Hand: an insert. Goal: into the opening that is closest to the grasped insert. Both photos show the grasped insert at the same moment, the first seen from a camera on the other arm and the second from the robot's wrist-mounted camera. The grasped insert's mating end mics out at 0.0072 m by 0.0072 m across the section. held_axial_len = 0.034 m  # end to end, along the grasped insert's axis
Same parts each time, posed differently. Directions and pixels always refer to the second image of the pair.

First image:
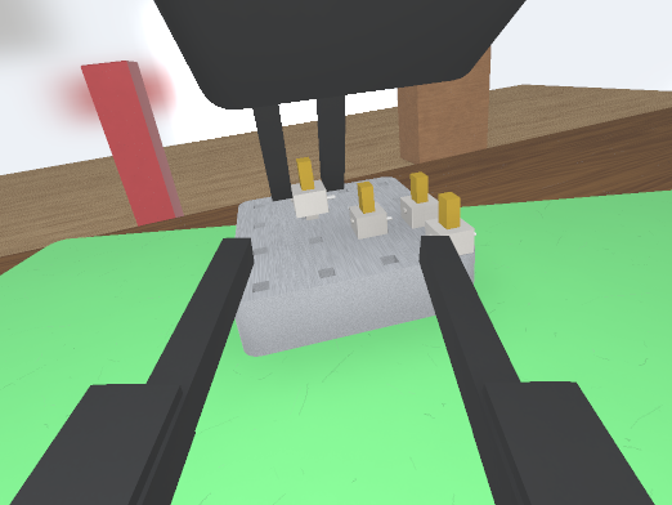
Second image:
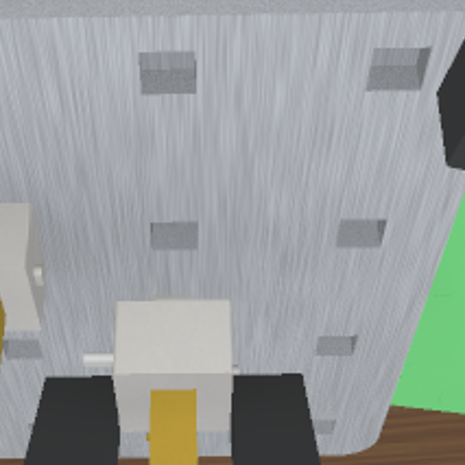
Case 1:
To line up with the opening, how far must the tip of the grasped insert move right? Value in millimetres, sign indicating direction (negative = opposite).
0.0

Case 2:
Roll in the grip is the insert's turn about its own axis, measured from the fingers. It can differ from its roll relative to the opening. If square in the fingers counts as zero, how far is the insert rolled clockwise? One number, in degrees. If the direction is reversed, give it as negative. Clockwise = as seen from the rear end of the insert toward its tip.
0

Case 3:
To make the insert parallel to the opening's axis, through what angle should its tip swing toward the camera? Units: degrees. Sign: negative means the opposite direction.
0

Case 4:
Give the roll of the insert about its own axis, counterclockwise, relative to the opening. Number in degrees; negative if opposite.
0
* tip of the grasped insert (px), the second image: (174, 306)

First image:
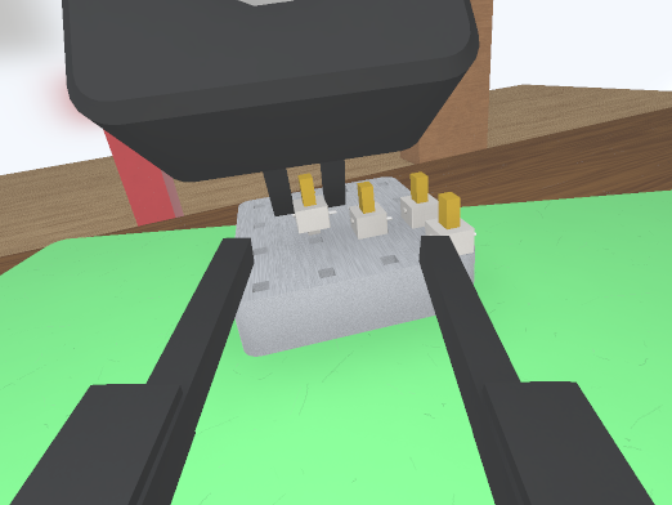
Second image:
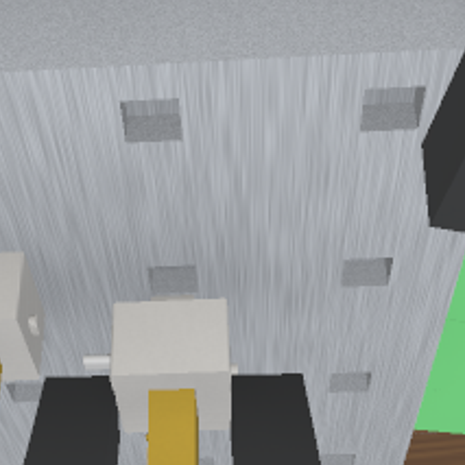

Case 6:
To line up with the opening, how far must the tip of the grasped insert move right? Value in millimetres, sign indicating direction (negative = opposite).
-0.2

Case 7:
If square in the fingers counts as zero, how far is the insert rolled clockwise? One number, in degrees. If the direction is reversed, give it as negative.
-3

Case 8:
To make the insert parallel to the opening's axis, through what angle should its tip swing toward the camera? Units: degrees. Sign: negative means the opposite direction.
0

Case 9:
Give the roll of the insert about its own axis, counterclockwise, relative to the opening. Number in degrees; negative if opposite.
0
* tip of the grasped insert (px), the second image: (174, 306)
